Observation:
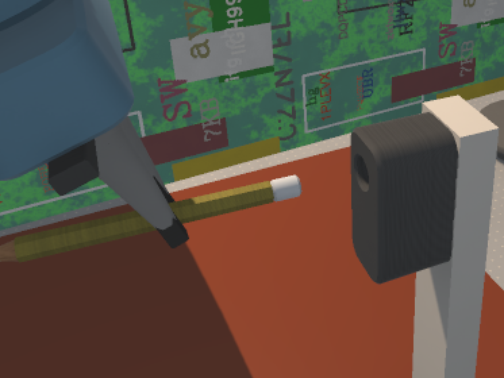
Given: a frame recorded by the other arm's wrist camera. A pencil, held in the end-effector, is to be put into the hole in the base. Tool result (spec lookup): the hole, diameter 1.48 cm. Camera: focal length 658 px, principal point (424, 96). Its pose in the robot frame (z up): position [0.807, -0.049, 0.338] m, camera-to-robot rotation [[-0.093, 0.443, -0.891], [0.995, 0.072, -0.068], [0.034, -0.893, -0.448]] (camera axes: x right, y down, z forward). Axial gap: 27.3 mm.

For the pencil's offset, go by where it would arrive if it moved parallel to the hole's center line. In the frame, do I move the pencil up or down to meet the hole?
down
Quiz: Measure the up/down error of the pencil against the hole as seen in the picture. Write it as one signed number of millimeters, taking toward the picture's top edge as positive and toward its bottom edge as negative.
+1.2 mm
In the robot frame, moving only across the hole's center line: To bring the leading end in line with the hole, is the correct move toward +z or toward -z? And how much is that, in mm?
1.5 mm -z
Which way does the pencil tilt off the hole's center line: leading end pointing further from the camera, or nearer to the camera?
nearer
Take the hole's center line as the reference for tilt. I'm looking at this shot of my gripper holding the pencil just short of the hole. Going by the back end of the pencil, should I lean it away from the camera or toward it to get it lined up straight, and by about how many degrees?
Toward the camera, 2°
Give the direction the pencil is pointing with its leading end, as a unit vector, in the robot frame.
[-0.51, 0.86, 0.01]
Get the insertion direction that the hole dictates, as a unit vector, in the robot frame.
[-0.54, 0.84, 0.00]
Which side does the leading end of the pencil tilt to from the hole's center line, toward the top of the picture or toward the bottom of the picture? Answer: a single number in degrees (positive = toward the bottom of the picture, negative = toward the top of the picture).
+1
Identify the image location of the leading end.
(299, 185)
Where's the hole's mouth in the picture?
(361, 172)
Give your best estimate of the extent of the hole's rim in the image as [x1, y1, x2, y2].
[354, 155, 368, 189]
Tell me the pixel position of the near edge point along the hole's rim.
(366, 171)
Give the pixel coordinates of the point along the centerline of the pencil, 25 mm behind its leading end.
(237, 199)
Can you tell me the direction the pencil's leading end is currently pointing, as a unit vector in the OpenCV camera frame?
[0.90, -0.17, 0.39]
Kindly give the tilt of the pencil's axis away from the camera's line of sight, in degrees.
79
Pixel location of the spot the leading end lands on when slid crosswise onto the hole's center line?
(299, 188)
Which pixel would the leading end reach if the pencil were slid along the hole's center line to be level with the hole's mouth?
(361, 169)
